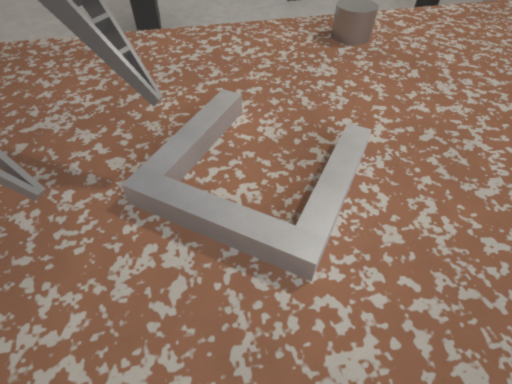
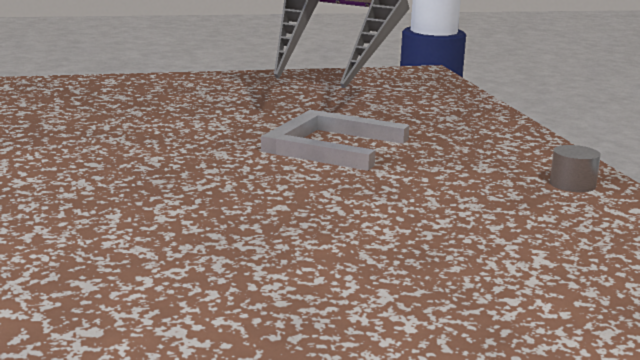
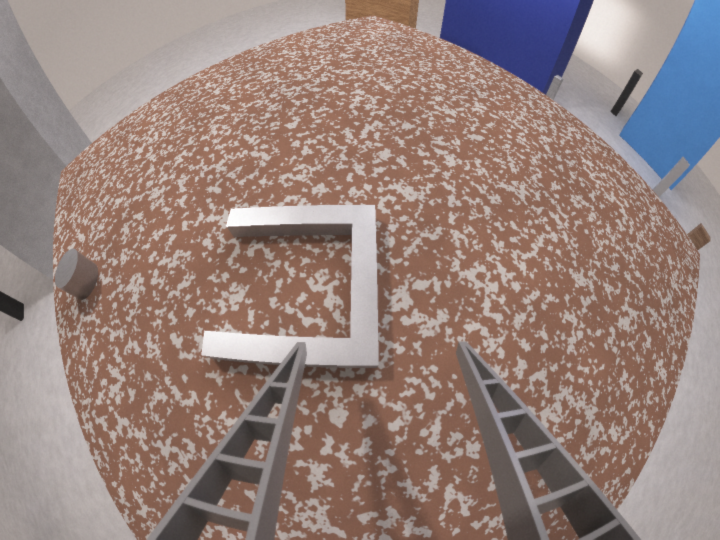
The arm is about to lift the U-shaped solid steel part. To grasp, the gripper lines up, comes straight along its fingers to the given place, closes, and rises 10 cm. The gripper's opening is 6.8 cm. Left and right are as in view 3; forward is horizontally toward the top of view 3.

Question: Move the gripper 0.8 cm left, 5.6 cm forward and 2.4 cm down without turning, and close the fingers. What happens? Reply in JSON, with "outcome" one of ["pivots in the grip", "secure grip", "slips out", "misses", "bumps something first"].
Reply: {"outcome": "misses"}

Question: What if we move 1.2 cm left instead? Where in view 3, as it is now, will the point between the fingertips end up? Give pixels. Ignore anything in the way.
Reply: (356, 349)
